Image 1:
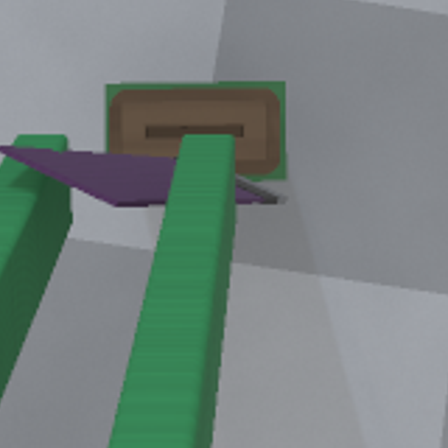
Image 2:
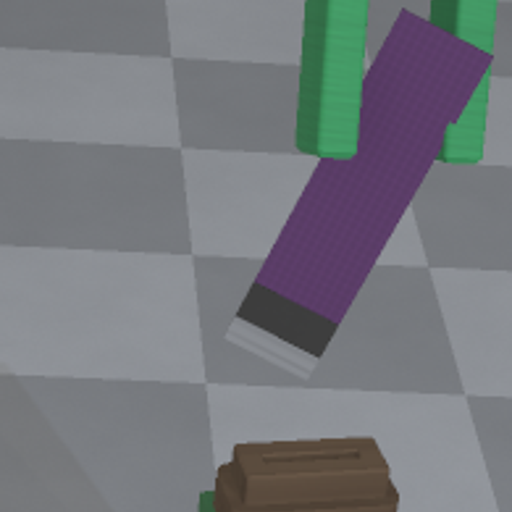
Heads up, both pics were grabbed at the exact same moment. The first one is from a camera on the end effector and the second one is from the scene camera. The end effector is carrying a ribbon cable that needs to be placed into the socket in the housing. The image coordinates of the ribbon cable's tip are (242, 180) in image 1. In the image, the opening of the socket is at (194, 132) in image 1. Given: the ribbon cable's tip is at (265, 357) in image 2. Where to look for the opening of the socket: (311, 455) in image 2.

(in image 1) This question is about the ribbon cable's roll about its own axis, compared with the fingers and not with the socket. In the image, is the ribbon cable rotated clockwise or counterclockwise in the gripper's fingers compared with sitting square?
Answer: clockwise
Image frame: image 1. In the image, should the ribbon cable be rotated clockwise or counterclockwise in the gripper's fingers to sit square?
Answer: counterclockwise
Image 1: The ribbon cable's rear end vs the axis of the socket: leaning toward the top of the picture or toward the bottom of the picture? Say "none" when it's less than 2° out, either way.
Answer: up
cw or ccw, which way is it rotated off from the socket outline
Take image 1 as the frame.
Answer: cw
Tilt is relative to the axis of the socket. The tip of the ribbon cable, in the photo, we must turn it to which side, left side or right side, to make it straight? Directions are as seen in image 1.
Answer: left
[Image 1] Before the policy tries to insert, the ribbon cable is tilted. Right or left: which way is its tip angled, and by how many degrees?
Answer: Right, 20 degrees
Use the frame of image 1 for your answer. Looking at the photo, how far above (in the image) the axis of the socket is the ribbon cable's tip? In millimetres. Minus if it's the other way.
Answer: -7
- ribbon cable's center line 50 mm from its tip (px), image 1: (74, 176)
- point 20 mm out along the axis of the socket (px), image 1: (191, 132)
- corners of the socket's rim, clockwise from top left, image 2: (263, 455), (356, 450), (360, 456), (266, 461)
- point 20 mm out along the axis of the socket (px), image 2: (329, 338)
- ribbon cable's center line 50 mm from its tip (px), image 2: (433, 58)
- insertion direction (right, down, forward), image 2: [-0.08, 0.80, 0.60]
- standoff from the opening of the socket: 13 mm
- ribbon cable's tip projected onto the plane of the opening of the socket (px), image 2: (256, 432)
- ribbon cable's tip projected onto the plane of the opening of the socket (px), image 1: (240, 177)
